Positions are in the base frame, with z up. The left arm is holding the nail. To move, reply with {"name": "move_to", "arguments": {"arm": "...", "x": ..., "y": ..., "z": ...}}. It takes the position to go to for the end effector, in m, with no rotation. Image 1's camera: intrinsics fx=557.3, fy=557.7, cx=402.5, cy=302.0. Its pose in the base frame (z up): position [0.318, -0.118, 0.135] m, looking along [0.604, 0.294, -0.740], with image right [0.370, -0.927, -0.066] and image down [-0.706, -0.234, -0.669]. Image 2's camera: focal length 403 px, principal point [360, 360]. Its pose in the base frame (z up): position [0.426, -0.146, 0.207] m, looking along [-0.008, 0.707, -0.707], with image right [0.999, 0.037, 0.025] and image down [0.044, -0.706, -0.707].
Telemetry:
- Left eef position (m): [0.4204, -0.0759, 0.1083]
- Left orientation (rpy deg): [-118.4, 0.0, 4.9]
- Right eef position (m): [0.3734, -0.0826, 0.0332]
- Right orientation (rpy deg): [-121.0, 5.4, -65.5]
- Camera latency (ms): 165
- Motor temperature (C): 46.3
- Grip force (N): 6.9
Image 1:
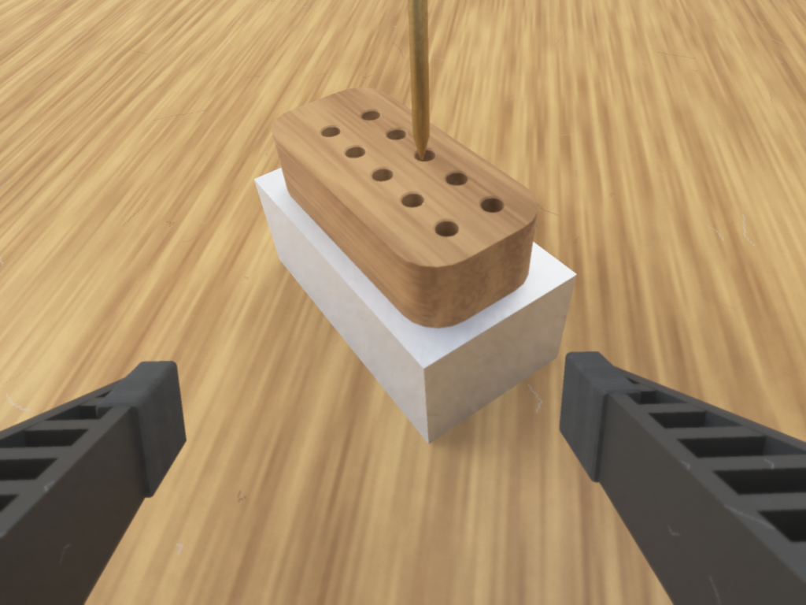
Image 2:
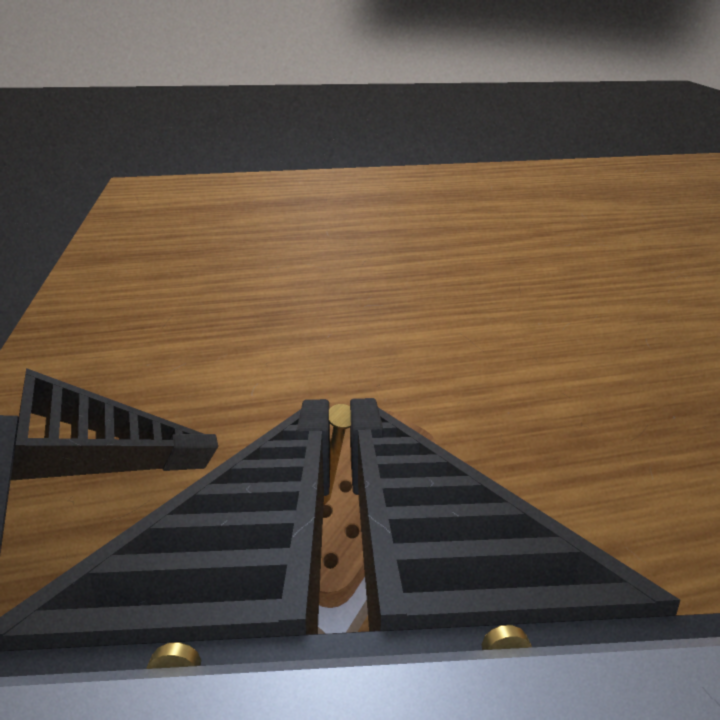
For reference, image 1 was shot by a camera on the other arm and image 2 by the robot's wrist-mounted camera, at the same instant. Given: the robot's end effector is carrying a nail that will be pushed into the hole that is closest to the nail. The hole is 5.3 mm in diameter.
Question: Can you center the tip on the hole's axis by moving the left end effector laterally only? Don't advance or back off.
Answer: {"name": "move_to", "arguments": {"arm": "left", "x": 0.4202, "y": -0.0732, "z": 0.1083}}
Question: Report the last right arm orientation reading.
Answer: [-121.0, 5.4, -65.5]
